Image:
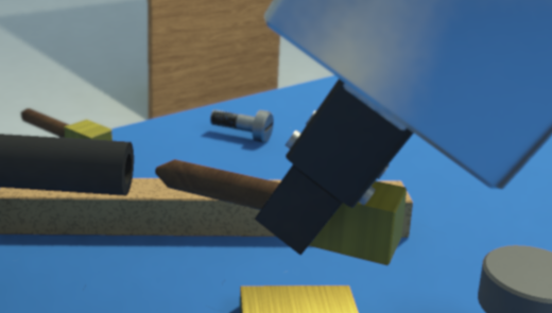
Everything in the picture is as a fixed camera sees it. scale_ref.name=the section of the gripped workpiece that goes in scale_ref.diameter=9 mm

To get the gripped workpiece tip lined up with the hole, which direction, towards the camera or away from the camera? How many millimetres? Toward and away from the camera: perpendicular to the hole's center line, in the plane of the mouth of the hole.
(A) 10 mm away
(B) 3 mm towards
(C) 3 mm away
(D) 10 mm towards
B

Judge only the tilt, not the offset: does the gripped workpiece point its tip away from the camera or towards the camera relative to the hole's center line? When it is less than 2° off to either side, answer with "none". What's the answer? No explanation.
Away

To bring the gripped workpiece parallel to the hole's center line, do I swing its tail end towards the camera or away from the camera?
Away

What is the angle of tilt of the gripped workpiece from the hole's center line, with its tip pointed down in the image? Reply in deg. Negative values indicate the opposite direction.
-8

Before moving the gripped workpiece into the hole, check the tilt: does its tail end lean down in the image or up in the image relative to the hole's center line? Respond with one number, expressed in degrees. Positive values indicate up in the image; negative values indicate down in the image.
-8

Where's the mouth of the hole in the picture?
[128, 168]

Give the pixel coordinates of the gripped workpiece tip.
[156, 170]

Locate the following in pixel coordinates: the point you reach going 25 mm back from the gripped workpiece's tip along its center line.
[230, 187]

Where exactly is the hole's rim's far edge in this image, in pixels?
[131, 168]

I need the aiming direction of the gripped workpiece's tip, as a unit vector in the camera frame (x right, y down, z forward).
[-0.91, -0.16, 0.37]

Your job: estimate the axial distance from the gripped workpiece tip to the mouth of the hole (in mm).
8

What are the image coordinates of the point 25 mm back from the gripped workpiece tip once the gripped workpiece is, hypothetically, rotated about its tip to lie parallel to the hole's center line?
[237, 175]

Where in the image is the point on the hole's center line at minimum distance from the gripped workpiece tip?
[154, 170]

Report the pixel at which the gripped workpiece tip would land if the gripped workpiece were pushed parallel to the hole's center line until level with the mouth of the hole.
[130, 168]

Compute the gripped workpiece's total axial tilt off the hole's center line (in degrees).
19
